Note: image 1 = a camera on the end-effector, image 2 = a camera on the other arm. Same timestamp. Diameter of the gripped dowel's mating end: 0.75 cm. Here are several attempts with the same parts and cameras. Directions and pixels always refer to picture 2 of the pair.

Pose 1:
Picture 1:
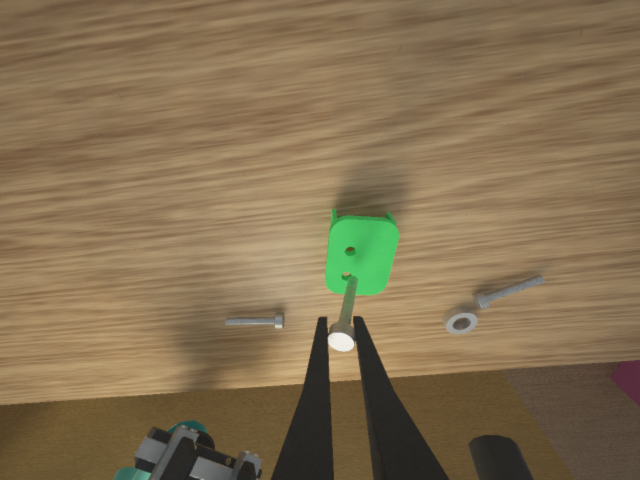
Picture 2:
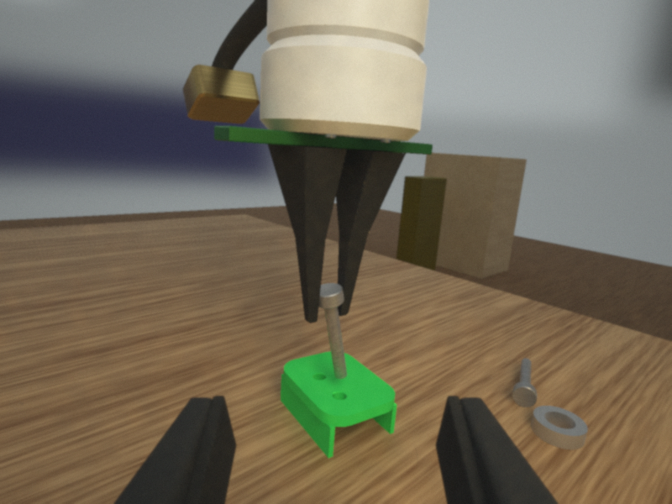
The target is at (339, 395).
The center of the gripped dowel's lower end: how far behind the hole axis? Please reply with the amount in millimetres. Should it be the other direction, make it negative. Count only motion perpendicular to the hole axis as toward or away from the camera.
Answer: 6

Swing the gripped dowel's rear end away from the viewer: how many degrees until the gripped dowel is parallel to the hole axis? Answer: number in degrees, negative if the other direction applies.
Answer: 9

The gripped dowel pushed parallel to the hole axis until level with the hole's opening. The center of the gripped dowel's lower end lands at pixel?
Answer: (339, 390)

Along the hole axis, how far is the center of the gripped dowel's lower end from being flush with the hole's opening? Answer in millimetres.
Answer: 10 mm

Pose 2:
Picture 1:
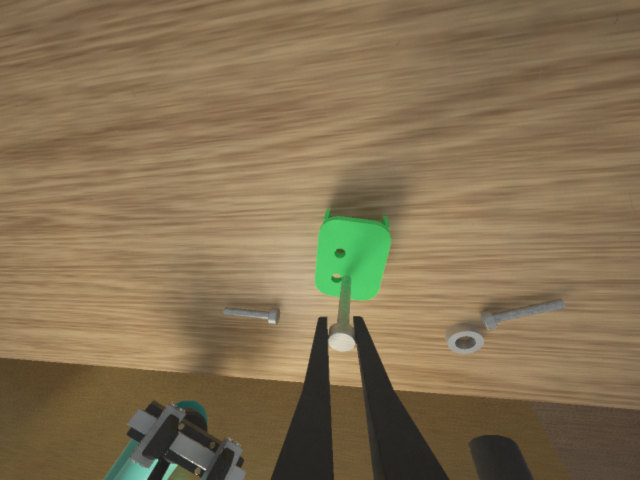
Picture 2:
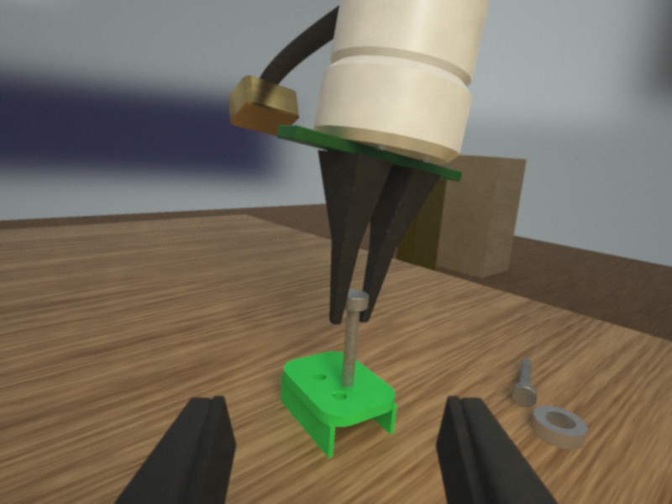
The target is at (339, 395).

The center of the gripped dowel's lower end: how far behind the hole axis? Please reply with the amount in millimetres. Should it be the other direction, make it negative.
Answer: 7

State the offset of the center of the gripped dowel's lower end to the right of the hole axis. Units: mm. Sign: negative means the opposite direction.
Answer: 4

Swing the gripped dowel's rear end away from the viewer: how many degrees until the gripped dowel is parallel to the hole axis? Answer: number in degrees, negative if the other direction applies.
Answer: 0

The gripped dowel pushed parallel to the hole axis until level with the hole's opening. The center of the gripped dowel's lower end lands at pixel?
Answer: (346, 389)

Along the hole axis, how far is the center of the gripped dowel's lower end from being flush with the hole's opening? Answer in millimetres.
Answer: 4 mm

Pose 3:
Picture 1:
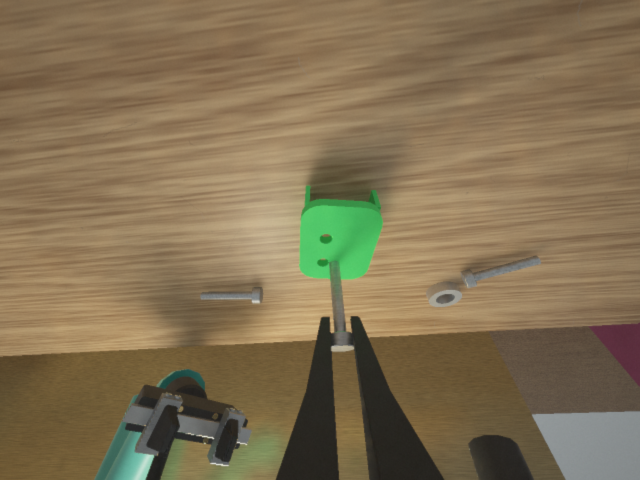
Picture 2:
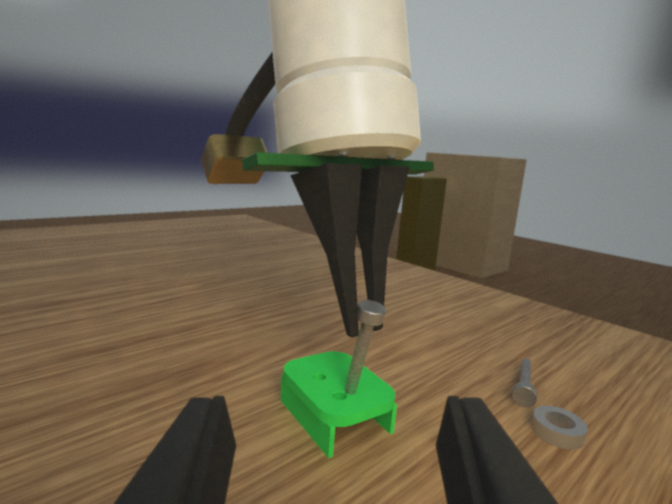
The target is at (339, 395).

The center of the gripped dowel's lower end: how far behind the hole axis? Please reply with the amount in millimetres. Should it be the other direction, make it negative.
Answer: 5

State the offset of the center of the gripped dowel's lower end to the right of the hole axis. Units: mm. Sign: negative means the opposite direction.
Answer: 6

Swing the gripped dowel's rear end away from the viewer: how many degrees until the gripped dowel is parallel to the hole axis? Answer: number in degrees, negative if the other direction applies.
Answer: 6

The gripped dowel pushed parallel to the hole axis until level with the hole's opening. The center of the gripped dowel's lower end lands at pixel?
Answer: (350, 391)

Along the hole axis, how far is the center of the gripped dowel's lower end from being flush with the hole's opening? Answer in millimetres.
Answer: 1 mm
